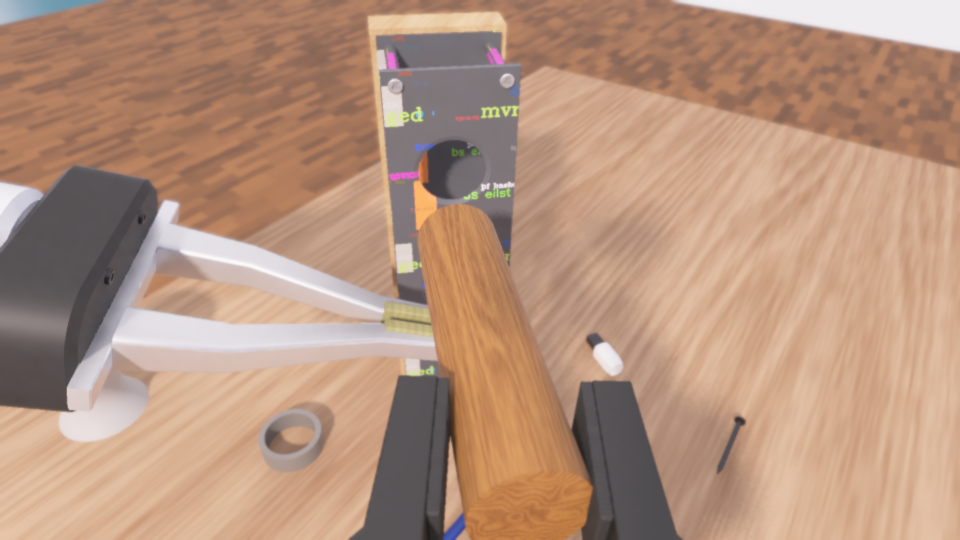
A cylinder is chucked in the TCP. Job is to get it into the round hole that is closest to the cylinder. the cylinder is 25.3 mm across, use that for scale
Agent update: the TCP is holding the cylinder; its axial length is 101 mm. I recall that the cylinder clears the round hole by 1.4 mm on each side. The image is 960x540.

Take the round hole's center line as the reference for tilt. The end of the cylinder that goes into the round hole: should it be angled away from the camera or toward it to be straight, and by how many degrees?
Toward the camera, 4°
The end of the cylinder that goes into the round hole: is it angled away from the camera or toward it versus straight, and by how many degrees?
Away from the camera, 4°
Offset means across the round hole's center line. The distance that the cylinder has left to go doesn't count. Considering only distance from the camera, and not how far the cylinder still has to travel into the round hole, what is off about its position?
It is too close to the camera
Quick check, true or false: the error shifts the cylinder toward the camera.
True
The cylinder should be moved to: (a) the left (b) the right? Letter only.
b
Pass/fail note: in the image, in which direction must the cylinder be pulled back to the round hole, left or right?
Right
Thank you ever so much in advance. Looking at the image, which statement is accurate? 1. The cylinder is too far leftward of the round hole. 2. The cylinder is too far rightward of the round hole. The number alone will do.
1
